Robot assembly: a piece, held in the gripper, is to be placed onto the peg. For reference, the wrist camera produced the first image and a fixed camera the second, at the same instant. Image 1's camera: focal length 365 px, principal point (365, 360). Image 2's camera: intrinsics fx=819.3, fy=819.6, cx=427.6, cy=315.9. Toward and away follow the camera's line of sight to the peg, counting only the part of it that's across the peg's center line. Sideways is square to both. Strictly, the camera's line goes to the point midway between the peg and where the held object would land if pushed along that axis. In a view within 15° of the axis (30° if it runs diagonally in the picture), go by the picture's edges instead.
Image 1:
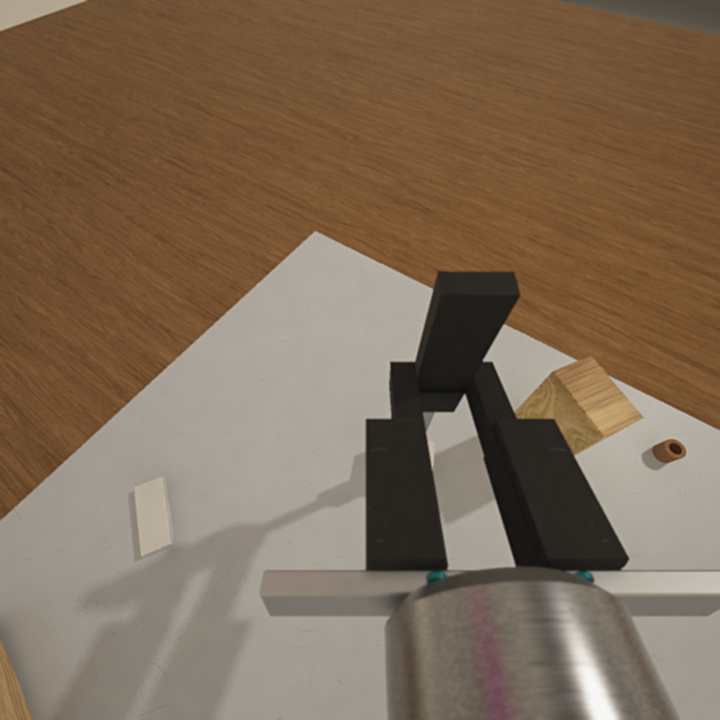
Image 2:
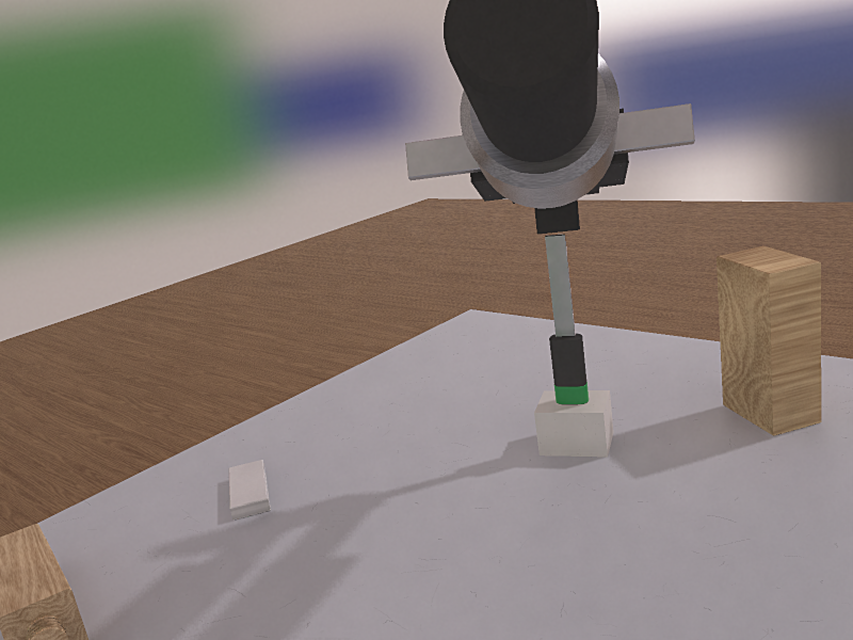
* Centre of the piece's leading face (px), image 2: (558, 229)
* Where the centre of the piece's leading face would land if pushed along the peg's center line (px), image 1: (430, 401)
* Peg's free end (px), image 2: (554, 234)
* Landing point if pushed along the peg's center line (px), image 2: (558, 233)
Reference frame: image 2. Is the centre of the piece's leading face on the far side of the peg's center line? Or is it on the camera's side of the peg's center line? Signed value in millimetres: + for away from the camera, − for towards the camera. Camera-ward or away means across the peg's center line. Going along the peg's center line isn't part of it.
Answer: 1.8
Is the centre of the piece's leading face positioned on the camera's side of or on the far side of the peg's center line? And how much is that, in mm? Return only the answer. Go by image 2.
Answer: Far side, 1.8 mm
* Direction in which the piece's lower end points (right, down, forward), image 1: [-0.01, 0.50, 0.87]
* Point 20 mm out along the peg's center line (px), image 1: (432, 388)
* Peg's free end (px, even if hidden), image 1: (426, 405)
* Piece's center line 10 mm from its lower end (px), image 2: (556, 211)
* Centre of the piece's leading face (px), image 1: (431, 400)
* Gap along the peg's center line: 2.3 mm
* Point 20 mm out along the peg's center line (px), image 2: (551, 198)
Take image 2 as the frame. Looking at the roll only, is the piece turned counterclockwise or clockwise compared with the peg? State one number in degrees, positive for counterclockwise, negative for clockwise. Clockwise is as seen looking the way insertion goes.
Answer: 9.7
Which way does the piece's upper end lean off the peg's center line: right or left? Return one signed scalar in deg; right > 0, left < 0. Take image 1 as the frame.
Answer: 0.4
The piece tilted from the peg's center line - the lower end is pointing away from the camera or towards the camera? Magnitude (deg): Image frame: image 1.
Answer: Towards, 0.3°
